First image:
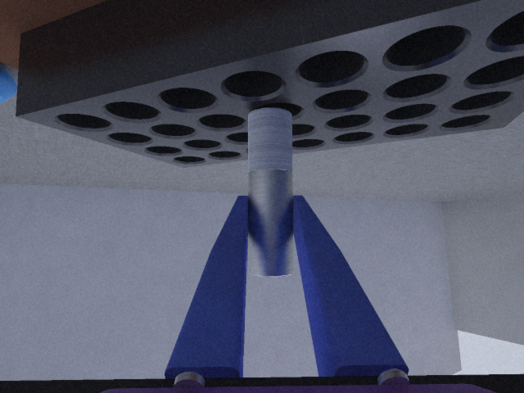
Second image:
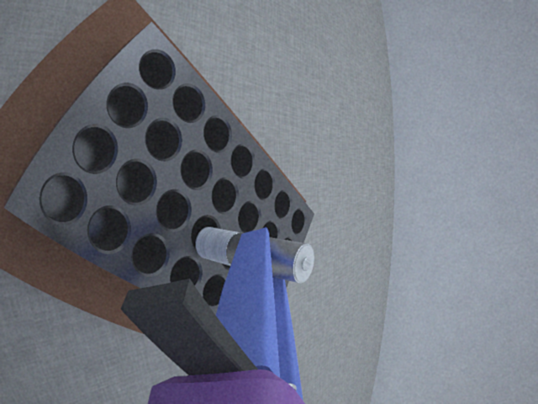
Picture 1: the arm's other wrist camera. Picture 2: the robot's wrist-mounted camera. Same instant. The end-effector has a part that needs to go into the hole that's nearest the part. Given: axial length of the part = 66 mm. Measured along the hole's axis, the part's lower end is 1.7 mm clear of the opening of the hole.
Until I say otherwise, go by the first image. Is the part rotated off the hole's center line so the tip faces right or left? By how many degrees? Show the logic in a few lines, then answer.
Tip at [269, 114]
50 mm back along its center line: [270, 235]
If it were straight, that would be at [274, 235]
The difference has a component of 4.1 px left
At about 2.49 px/mm, that's 4.1 / 2.49 = 1.6 mm
Its rear end leans asin(1.6 / 50) = 2° that way, so its tip points right
Final answer: right, 2 degrees
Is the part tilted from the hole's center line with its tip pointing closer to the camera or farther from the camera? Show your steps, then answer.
If it were straight, the part would be seen about 69° from end-on
It's seen about 70° from end-on
Its rear end leans 70 - 69 = 1° farther from the camera, so its tip points closer to the camera
Final answer: closer
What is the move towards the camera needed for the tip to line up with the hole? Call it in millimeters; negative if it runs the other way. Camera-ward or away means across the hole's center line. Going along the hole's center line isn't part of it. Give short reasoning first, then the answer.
The first image: tip at [269, 114], hole at [277, 113]
The second image: tip at [207, 242], hole at [206, 234]
Let g be the gap along the axis, d the offset away from the first image's camera, and s the offset to the right in the first image
s ≈ -3.3 mm
In the first image it looks 0.3 mm out along the axis: 0.93 g + 0.36 d = 0.3
In the second image it looks 4.7 mm across the axis (down is positive): -0.8 d - 0.6 s = 4.7
Solving: g = 1.6 mm, d = -3.4 mm
Final answer: -3.4
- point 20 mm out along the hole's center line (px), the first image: [279, 159]
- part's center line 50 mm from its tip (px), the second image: [277, 258]
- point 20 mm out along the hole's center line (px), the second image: [229, 239]
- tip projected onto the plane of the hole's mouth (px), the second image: [205, 242]
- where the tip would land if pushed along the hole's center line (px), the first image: [269, 111]
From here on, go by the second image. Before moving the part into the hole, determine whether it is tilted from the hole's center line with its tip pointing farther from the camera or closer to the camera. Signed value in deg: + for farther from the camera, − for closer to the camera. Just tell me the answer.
-2
